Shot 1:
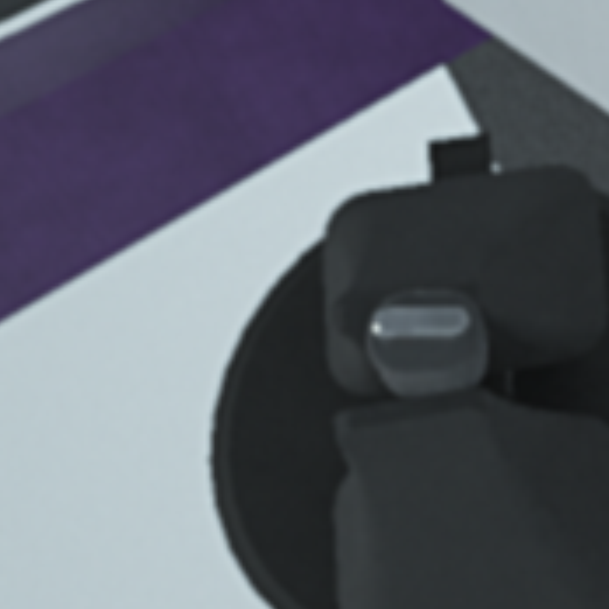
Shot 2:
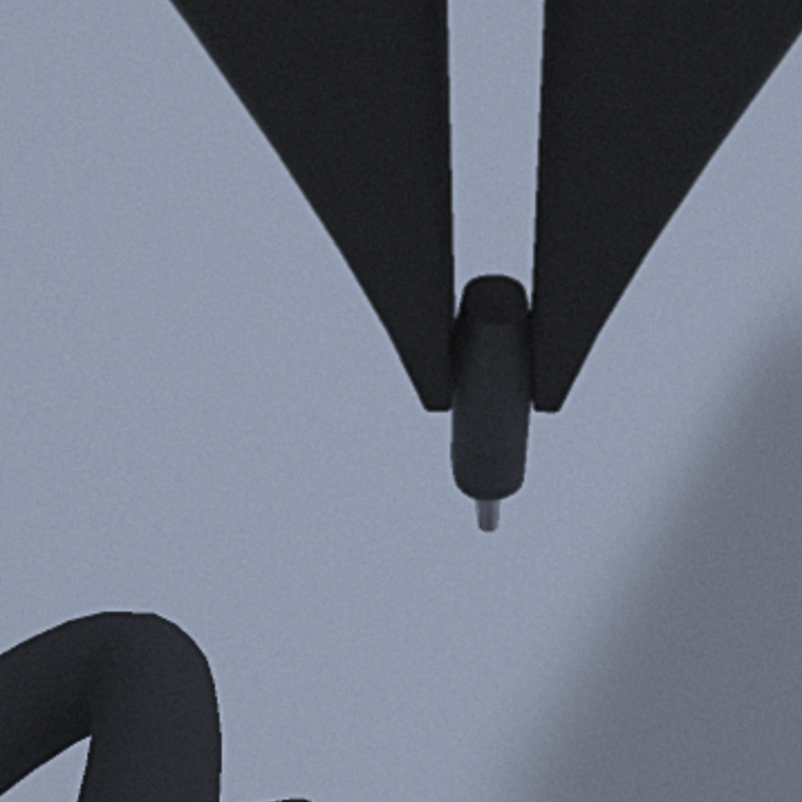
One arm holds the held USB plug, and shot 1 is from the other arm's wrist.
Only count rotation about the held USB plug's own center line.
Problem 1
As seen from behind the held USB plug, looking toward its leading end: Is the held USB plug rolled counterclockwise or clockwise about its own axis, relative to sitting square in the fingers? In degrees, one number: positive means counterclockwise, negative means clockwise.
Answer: 8.8
